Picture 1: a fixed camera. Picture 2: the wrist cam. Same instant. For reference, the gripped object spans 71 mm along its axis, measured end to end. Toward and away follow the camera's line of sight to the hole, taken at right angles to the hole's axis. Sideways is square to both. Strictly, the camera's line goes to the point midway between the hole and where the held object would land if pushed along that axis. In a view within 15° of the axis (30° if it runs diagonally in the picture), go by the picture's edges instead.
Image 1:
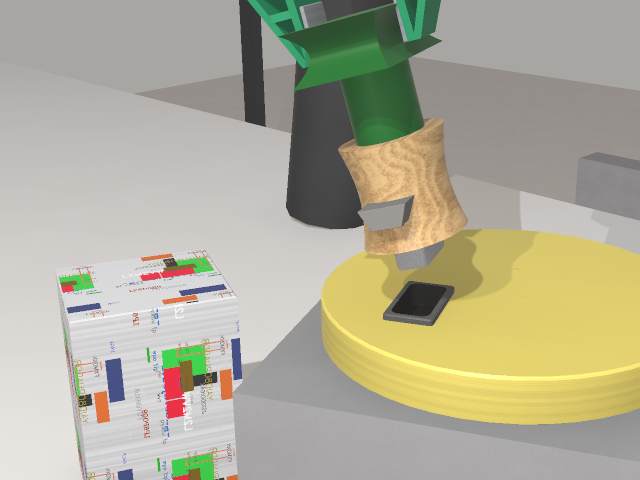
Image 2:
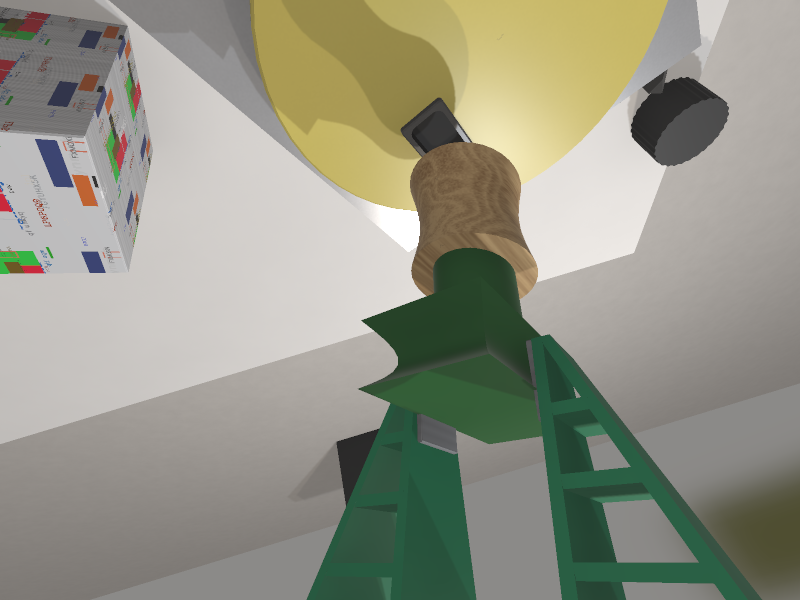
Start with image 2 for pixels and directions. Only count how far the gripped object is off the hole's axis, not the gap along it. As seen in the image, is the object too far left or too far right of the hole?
Too far right
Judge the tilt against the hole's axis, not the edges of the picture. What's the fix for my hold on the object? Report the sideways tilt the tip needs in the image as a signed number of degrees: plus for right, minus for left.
-16°
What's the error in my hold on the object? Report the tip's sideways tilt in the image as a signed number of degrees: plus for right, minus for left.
16°
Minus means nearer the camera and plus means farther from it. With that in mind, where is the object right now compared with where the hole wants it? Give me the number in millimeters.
+2 mm
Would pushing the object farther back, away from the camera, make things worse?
Yes
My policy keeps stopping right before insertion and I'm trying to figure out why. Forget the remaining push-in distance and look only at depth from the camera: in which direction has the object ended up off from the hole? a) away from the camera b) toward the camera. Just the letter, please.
a
